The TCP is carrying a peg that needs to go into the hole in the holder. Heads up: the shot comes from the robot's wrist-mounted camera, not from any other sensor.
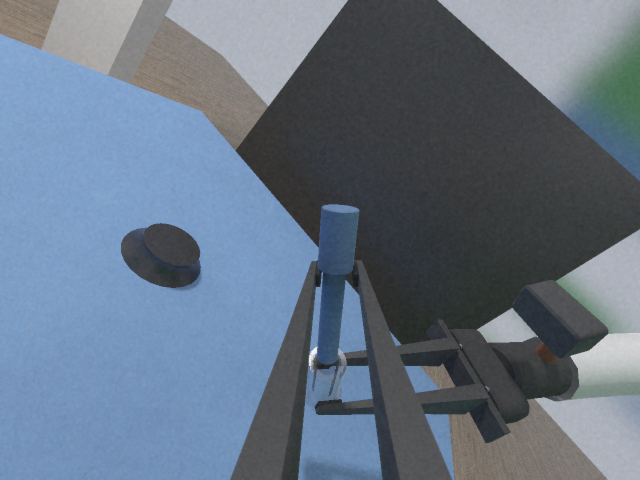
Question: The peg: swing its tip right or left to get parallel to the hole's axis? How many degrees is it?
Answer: left, 4.8°

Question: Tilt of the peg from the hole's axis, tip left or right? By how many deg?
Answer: right, 4.8°

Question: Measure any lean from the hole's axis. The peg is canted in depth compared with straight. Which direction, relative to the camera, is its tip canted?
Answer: Toward the camera

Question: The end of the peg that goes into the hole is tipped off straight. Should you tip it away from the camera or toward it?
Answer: away

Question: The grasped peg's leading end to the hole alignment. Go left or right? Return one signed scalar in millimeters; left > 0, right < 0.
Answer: -0.6

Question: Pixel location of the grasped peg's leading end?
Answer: (327, 358)

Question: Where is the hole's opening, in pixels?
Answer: (327, 361)

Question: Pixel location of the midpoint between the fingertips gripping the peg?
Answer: (336, 265)

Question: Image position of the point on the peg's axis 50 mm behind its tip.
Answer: (334, 278)

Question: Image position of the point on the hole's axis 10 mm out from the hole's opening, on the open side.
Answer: (329, 353)

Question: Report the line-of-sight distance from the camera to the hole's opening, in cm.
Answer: 17.9 cm

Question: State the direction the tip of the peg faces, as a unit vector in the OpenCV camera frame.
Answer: [-0.07, 0.95, 0.29]

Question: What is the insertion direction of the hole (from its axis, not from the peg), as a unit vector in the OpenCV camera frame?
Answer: [-0.08, 0.76, 0.65]

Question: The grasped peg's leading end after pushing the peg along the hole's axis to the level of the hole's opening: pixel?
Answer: (326, 361)

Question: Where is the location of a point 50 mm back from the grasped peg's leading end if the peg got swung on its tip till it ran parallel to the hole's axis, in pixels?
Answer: (337, 305)
